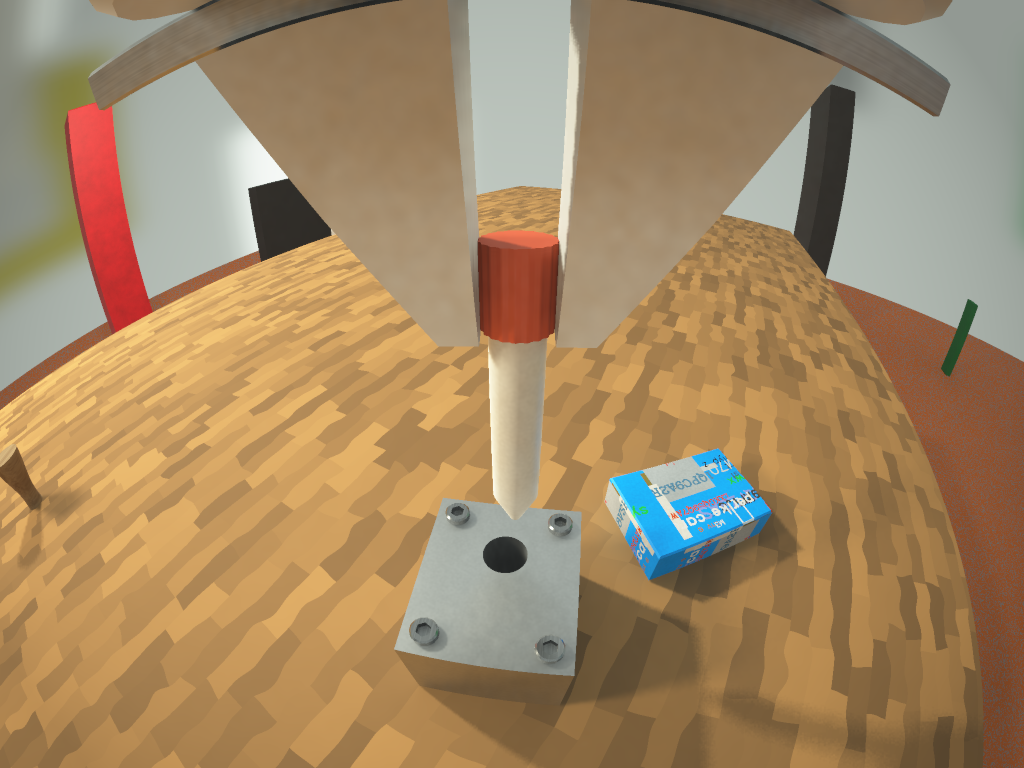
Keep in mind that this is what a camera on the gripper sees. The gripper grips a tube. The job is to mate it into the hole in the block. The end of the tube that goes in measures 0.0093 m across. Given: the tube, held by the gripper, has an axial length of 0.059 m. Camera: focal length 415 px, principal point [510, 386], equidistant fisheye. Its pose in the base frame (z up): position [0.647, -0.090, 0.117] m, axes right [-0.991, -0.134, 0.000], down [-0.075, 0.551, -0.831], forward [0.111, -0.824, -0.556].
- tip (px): [515, 515]
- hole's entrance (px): [505, 554]
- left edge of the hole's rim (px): [482, 554]
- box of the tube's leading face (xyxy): [510, 511, 520, 520]
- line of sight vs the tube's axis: 38°
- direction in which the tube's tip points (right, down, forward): [0.00, 0.83, 0.56]
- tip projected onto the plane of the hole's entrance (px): [514, 548]
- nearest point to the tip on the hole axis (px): [504, 521]
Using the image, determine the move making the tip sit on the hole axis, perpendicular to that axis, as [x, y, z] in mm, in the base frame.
[2.1, 1.9, 0.0]
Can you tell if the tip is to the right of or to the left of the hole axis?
right
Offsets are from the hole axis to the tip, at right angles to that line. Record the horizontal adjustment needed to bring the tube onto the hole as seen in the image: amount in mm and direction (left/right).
2.3 mm left
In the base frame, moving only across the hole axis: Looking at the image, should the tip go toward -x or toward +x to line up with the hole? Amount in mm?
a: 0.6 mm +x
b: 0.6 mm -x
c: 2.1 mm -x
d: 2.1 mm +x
d
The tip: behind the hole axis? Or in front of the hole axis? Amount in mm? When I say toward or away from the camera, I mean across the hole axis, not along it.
behind, 1.6 mm
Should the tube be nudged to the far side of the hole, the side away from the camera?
No
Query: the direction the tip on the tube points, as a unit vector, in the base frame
[0.00, 0.00, -1.00]
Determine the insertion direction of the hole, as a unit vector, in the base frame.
[0.00, 0.00, -1.00]
